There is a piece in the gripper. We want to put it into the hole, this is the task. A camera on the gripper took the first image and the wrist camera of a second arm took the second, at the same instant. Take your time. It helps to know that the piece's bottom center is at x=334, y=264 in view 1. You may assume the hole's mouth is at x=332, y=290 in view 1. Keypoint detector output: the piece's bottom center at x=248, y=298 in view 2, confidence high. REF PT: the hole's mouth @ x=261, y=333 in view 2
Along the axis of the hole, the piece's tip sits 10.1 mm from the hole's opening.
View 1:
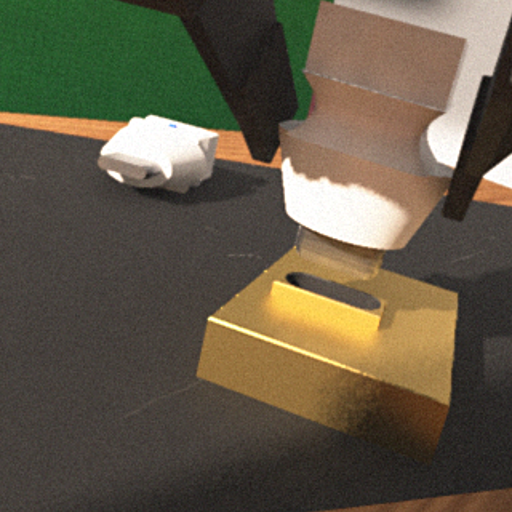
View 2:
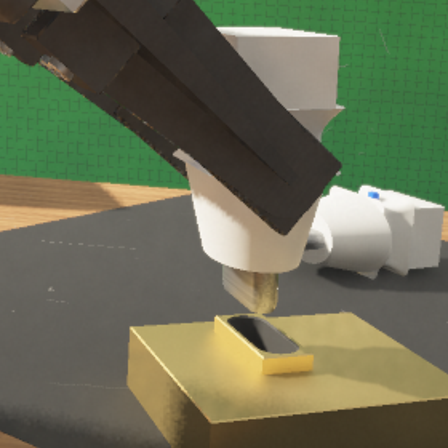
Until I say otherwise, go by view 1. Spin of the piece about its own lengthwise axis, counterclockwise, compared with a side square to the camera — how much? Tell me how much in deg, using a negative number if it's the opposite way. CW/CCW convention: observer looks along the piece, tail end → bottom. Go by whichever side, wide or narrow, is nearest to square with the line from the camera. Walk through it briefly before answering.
Across its bottom, its midline runs from x=298, y=252 to x=372, y=277
Square to the camera, that would run from x=296, y=254 to x=373, y=275
So it's rolled about 10° clockwise
Final answer: -10
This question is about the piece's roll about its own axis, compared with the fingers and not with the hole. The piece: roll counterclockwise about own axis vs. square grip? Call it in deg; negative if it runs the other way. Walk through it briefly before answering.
Across its bottom, its midline runs from x=298, y=252 to x=372, y=277
Square in the fingers, that would run from x=298, y=252 to x=372, y=277
So it's rolled about 0°
Final answer: 0
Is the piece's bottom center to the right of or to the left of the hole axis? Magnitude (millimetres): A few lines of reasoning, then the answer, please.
Bottom at x=334, y=264, hole at x=332, y=290
Gap along the axis ≈ 10.1 mm
Pushed straight in, it lands at x=327, y=295
Its miss has a component of 4.3 px left
Scale that way ≈ 3.22 px/mm
Offset = 4.3 / 3.22 = 1.3 mm
Final answer: left, 1.3 mm
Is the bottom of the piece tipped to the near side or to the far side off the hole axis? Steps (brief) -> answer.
If it were straight, the piece would be seen about 68° from end-on
It's seen about 65° from end-on
Its tail end leans 68 - 65 = 3° to the near side, so its bottom points to the far side
Final answer: far side
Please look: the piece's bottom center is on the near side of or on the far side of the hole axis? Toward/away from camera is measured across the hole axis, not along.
near side
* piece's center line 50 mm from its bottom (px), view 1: x=378, y=104
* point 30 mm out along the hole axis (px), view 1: x=356, y=200
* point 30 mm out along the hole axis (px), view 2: x=269, y=227
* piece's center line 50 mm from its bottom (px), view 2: x=255, y=116
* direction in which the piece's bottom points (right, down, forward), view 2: [-0.03, 0.98, 0.20]
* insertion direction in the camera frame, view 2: [-0.06, 0.98, 0.17]
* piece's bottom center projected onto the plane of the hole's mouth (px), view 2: x=246, y=334
